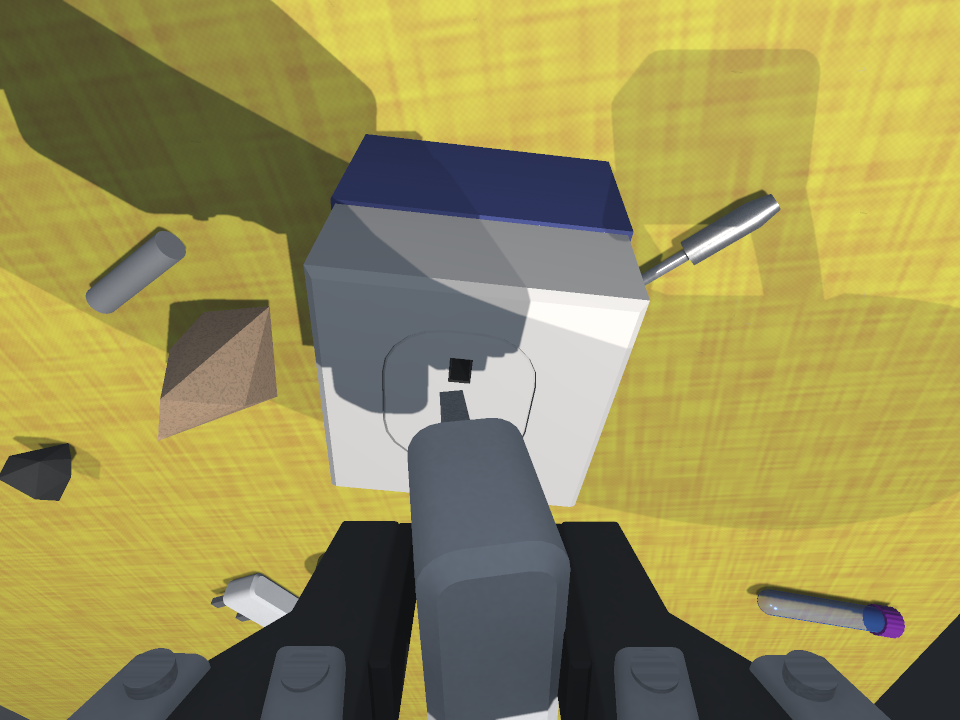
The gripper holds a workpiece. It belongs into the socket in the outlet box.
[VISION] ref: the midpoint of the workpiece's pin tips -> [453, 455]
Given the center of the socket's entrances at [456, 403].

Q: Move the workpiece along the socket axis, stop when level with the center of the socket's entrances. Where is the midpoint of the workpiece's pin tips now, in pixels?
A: [463, 351]

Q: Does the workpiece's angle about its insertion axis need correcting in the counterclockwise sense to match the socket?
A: No.

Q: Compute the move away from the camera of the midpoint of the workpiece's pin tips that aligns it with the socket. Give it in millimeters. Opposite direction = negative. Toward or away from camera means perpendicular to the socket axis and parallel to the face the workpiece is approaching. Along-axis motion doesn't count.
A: 17.0

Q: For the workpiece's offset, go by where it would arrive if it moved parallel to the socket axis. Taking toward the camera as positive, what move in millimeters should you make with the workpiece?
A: -17.0 mm

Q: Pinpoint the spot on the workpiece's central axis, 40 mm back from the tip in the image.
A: [490, 655]

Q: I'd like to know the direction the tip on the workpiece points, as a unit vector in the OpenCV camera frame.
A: [-0.15, -0.45, 0.88]

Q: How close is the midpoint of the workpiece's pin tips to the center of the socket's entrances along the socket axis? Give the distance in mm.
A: 29.7 mm

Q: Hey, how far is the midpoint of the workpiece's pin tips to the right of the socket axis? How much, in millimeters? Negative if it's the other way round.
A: 0.3

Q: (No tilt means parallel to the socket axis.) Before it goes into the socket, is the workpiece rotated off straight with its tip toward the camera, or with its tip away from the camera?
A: It's rotated with its tip away from the camera.

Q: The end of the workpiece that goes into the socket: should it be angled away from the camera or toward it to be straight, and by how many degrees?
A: Toward the camera, 15°

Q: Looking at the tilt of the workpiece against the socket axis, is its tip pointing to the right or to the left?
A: Left

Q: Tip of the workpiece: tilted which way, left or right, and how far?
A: 9° to the left
